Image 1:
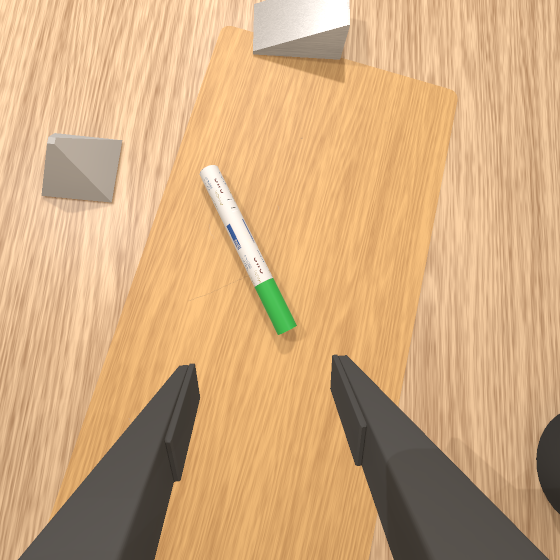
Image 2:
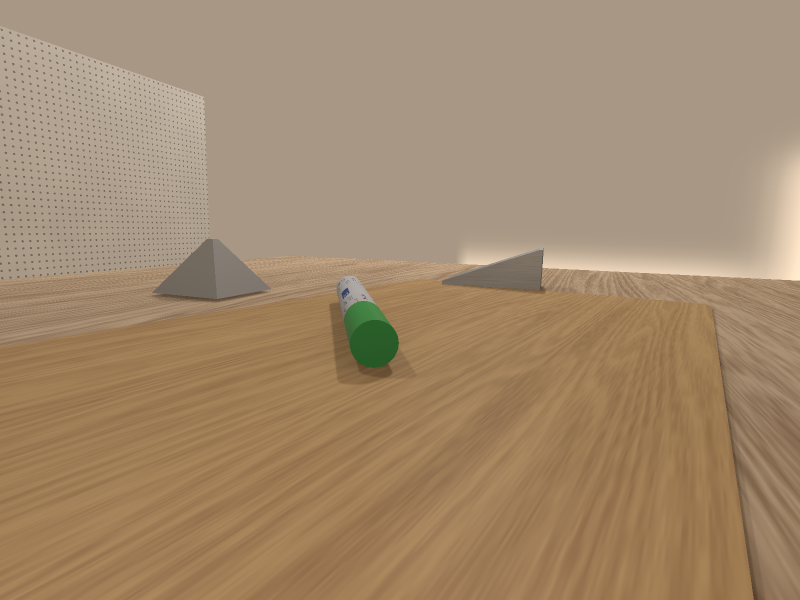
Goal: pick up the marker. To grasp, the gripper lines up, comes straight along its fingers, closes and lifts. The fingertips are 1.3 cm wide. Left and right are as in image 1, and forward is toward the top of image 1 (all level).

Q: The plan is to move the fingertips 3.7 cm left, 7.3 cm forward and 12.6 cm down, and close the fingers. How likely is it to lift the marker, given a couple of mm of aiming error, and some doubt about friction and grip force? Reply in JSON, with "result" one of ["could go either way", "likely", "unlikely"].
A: {"result": "unlikely"}

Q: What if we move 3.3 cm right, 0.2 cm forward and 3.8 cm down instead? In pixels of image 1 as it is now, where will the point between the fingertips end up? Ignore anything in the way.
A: [339, 354]

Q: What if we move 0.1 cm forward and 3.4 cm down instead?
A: [264, 358]

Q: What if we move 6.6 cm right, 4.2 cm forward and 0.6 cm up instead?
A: [478, 239]

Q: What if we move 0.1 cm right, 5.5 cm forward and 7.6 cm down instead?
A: [266, 254]

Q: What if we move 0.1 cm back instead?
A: [265, 380]

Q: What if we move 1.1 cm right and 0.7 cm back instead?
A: [300, 400]

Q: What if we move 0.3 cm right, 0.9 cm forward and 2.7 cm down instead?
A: [272, 340]
